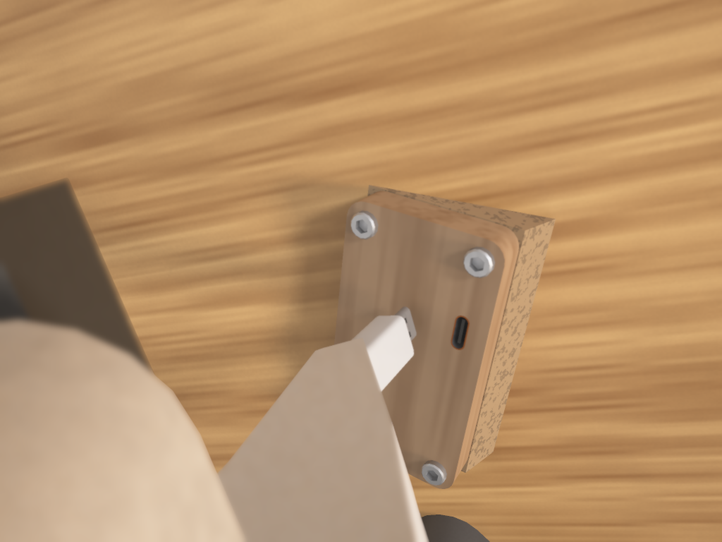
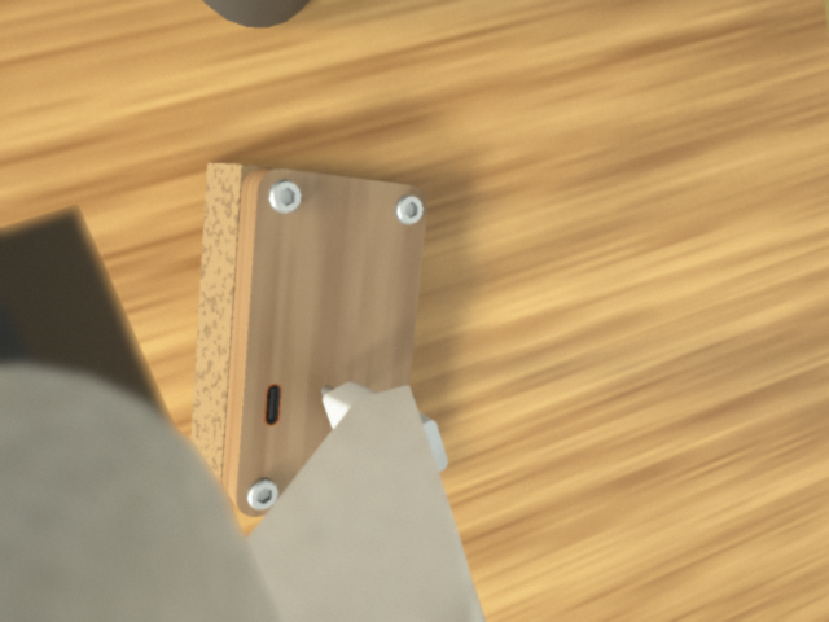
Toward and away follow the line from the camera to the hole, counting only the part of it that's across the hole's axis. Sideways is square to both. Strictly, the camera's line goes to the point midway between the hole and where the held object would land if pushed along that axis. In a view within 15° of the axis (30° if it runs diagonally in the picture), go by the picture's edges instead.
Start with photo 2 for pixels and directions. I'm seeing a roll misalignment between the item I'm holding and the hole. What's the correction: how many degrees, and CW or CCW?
24° CW
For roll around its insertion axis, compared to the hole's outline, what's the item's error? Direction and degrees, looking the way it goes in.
Counterclockwise 24°
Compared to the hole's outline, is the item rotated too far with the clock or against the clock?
against
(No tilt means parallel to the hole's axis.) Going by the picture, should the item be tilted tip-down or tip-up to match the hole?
tip-up
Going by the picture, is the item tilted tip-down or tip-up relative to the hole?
tip-down
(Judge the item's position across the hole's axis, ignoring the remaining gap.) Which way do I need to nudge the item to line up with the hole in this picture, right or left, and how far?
Left, 12.2 mm
